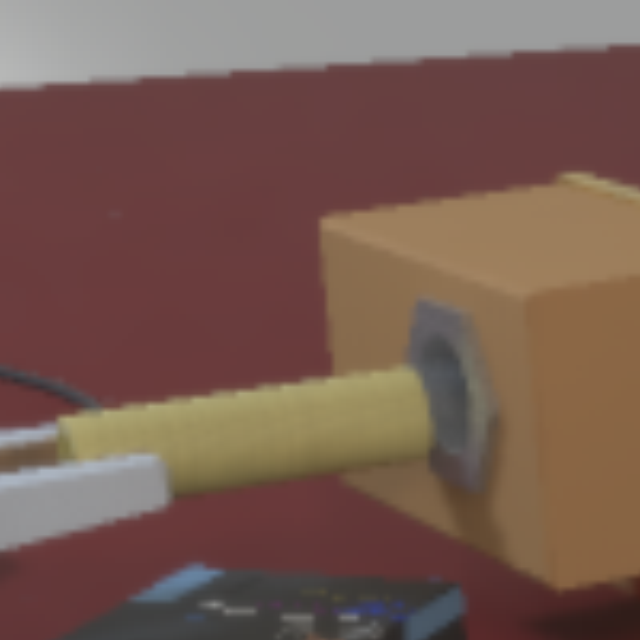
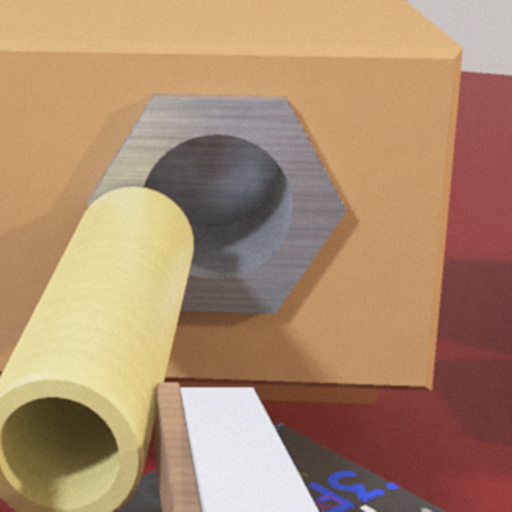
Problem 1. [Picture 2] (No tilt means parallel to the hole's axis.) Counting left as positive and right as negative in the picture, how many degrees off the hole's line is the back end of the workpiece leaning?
6°
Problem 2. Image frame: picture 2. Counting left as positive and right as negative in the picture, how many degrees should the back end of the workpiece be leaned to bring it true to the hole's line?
-6°
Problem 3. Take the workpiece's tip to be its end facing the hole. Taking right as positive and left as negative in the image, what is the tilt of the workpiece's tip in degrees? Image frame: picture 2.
6°
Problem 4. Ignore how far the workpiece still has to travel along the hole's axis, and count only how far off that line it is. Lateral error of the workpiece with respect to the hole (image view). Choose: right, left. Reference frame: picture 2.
Left
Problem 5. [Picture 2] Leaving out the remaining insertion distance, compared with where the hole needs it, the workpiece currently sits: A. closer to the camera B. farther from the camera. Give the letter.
B
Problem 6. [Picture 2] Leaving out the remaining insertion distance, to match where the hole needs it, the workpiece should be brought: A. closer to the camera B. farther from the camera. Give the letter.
A
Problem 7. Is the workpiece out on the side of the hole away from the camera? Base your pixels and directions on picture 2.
Yes
